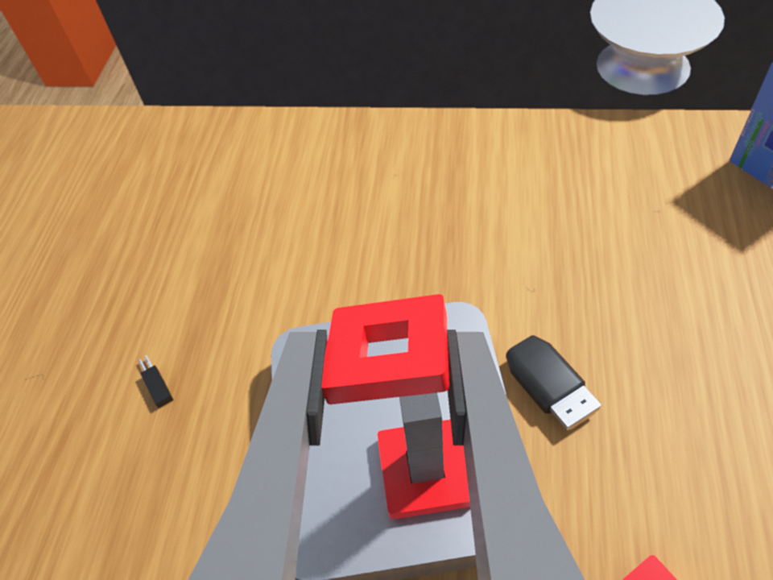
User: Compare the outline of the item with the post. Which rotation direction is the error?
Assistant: Clockwise
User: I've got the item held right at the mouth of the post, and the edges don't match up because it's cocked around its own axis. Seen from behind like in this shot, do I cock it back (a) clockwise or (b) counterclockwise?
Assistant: b
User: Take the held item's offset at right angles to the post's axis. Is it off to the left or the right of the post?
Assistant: left
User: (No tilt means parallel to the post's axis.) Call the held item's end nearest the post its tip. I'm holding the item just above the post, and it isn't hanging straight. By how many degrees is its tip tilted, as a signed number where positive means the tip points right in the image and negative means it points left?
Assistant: 6°
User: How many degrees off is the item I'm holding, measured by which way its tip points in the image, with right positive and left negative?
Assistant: 6°
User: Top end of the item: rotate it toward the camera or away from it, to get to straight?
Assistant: Toward
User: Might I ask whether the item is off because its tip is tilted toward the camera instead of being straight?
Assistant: Yes
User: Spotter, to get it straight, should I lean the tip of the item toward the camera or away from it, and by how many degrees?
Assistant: Away from the camera, 18°
